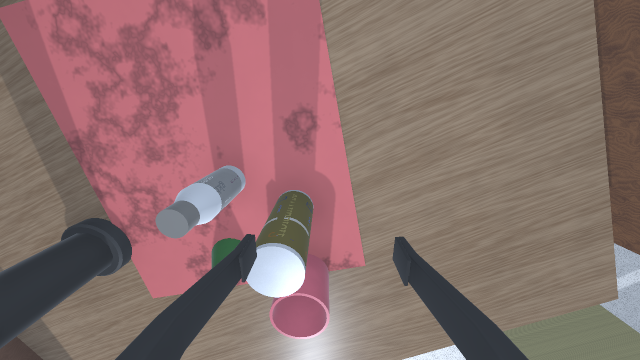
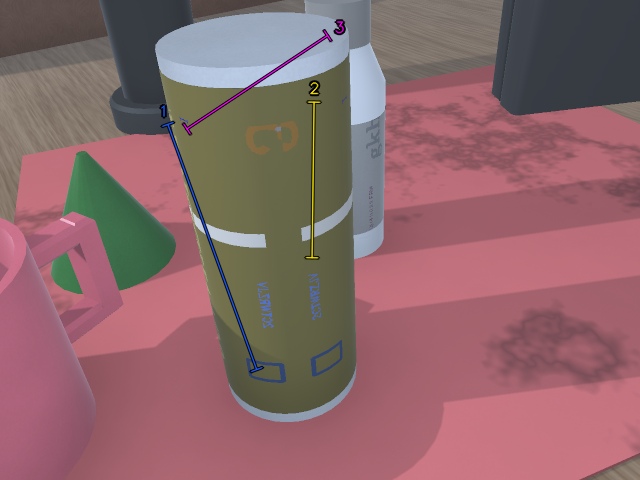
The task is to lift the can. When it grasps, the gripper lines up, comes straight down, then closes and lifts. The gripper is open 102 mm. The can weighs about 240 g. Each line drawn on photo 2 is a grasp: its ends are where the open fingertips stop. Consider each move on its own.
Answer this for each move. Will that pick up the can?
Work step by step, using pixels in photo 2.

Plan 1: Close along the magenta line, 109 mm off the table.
Open fingertips: [187, 128] and [327, 35]
Way in: a finger hits the can at [157, 42].
Answer: No.

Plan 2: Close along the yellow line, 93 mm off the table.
Open fingertips: [314, 102] and [312, 257]
Way in: clear.
The fingers overlap it by 41 mm from their tips.
Width at the pads: 51 mm
Once gripped, the pads press on it about 10° from head-on.
Weight: about 240 g
Center of mass: [276, 235], 15 mm horizontally from the middle of where it's gripped
The pads can hold that.
Answer: Yes.
